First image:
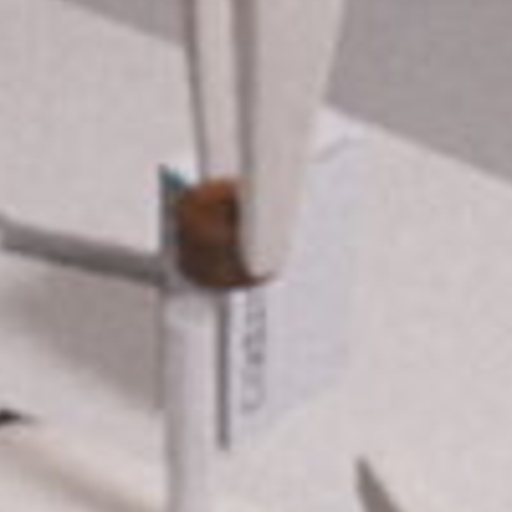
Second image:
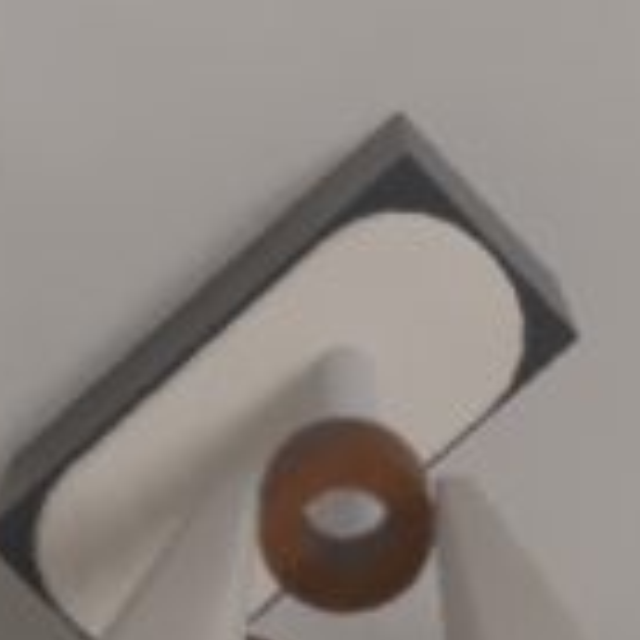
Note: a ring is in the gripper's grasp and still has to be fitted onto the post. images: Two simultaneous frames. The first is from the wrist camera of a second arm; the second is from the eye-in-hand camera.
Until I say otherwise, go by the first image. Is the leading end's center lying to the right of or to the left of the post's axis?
Right
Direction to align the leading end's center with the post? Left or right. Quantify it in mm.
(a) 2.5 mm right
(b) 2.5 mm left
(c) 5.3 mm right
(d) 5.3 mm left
d
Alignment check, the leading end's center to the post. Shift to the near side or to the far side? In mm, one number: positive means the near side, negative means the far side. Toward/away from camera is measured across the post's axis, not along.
2.0
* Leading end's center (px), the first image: (228, 259)
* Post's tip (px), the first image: (189, 312)
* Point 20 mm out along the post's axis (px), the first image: (188, 189)
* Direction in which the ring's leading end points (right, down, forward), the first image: [0.03, 0.82, 0.58]
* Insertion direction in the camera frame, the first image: [0.03, 0.82, 0.58]
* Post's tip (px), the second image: (347, 526)
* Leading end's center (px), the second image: (345, 496)
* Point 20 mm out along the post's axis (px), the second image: (349, 617)
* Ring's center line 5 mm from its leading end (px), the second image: (345, 517)
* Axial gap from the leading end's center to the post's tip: 7.2 mm
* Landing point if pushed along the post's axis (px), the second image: (344, 467)
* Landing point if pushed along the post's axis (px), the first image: (228, 302)
